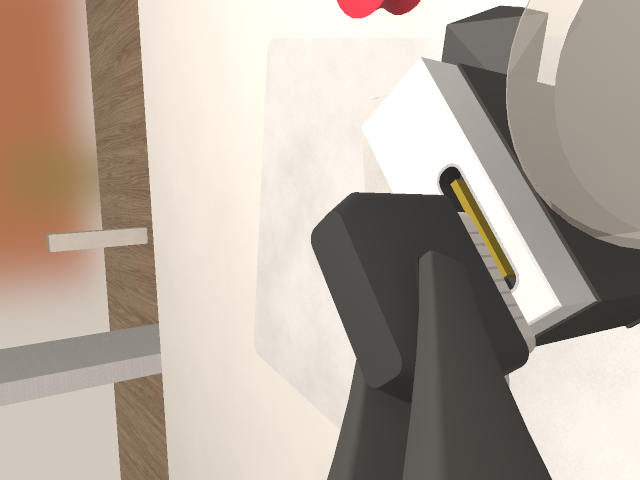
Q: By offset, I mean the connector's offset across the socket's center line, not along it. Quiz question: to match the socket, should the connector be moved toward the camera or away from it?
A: Away from it
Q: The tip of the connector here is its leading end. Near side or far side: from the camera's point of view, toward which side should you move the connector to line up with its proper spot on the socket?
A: Far side
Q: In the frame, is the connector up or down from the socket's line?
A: It's down from the line in the frame.
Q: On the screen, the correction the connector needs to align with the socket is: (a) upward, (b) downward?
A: (a) upward
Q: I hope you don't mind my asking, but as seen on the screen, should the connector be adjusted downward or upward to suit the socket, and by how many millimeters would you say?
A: Upward, 11.8 mm
